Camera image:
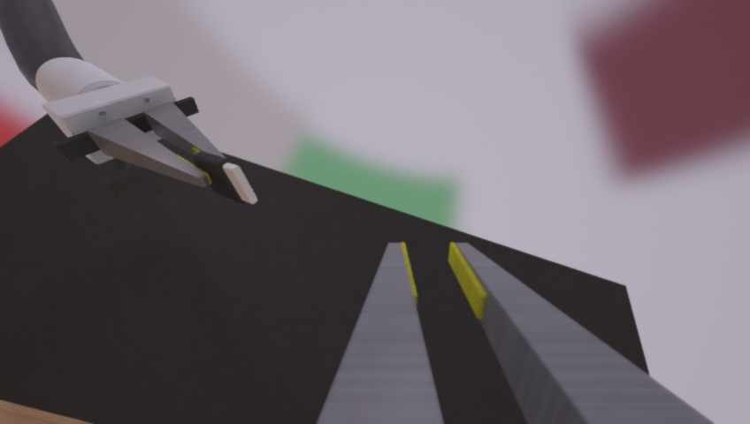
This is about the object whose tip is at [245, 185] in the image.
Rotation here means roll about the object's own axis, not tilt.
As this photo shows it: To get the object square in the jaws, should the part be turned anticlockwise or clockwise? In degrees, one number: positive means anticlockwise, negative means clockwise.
-3
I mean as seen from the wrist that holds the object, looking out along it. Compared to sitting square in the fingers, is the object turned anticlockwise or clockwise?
clockwise
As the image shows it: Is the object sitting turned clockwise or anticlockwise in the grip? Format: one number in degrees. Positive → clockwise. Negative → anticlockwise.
-3
